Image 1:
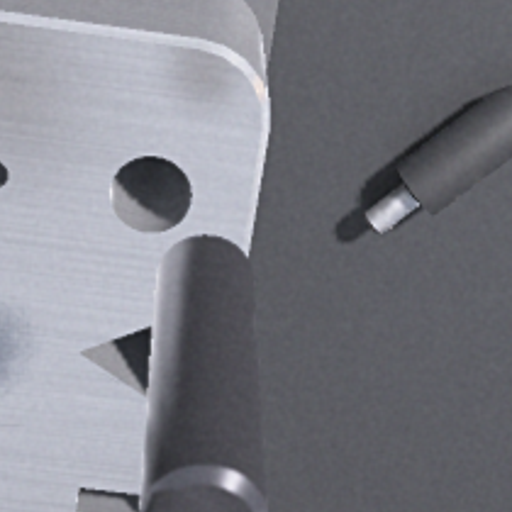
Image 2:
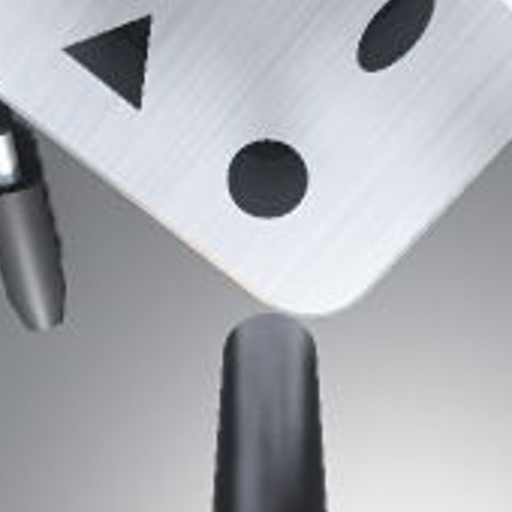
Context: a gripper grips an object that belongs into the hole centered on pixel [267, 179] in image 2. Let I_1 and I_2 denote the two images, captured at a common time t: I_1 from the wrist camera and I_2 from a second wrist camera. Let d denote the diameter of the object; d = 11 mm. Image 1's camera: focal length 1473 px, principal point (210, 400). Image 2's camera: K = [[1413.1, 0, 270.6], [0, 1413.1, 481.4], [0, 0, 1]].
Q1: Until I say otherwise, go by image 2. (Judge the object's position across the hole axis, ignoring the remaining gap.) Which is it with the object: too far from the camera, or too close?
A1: Too far from the camera, 9.1 mm.

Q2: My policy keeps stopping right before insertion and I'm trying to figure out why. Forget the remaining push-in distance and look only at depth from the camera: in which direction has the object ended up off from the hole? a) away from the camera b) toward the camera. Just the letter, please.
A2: a
